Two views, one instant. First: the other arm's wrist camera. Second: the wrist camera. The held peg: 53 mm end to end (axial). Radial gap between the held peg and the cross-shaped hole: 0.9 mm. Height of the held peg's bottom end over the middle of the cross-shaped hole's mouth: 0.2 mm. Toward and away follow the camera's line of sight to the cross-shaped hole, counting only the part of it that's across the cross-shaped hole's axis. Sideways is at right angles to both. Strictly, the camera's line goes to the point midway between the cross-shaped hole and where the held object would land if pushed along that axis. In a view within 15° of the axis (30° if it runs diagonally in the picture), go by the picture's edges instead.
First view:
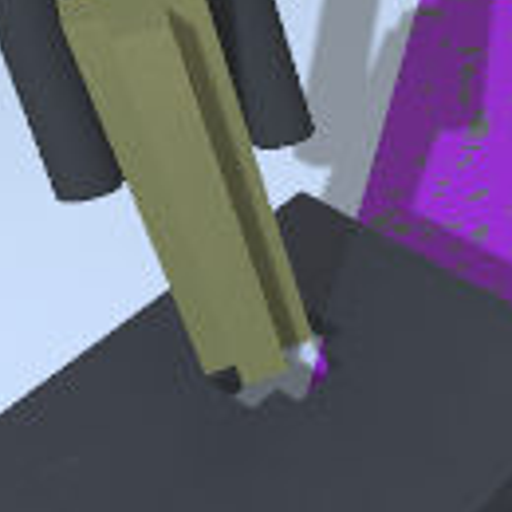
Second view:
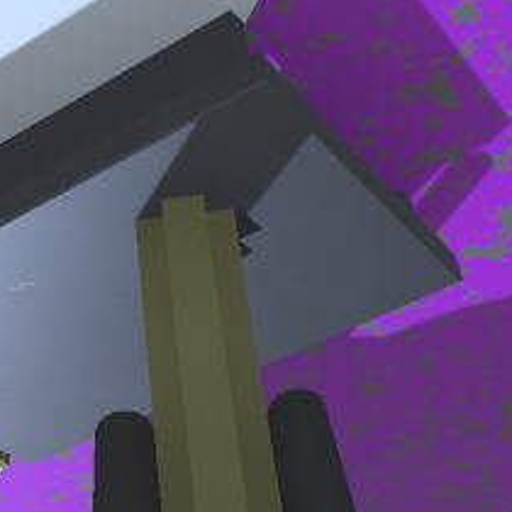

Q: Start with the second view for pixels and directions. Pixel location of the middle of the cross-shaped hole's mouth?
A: [202, 239]
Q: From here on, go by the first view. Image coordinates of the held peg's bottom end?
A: [255, 341]
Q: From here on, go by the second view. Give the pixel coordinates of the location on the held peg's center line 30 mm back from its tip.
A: [212, 439]
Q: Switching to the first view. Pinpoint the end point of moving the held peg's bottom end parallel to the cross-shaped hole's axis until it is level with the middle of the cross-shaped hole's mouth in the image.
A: [256, 342]
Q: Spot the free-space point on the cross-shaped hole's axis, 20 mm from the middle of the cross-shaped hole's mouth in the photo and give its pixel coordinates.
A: [239, 243]
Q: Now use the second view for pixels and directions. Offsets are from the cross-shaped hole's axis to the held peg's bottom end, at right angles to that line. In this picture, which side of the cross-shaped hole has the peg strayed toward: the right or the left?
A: It has strayed toward the left.
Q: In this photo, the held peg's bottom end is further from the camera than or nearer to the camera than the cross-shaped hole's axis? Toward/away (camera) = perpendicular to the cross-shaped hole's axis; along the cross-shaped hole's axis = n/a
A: Nearer
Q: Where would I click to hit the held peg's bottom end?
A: [185, 226]
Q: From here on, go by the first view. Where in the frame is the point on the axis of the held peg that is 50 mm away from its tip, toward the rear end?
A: [138, 17]
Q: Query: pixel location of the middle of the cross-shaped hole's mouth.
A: [278, 356]
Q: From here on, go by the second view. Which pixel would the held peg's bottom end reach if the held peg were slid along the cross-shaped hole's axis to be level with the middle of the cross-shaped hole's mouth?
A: [185, 225]
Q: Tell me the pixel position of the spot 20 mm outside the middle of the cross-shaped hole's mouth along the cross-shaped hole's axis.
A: [220, 372]
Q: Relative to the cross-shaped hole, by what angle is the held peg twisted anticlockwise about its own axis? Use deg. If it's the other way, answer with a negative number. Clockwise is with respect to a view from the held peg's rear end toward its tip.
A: -31
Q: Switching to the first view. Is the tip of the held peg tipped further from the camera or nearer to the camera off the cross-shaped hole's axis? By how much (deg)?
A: 0 degrees
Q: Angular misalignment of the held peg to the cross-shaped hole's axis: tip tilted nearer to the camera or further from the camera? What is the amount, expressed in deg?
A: 0 degrees
